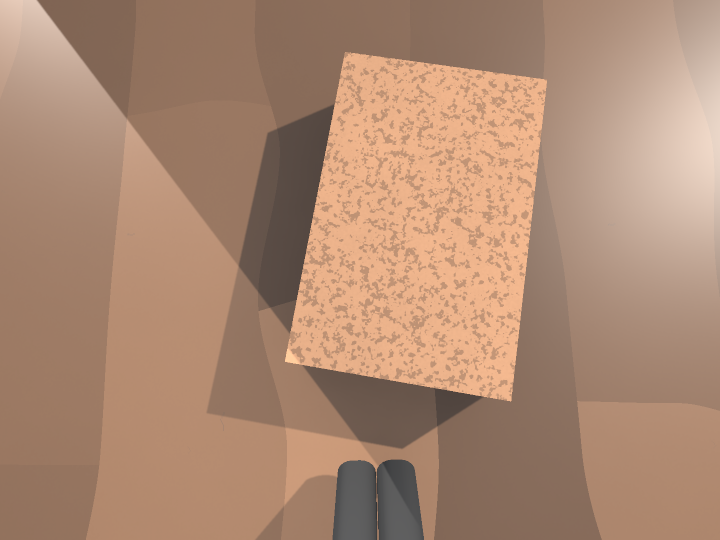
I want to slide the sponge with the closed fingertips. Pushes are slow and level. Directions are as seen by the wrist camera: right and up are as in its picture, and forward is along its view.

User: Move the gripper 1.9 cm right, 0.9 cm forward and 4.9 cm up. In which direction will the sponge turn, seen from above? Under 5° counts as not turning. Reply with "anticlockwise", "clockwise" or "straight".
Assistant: anticlockwise

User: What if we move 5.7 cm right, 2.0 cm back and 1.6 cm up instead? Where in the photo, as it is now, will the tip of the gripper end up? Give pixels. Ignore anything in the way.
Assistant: (600, 438)
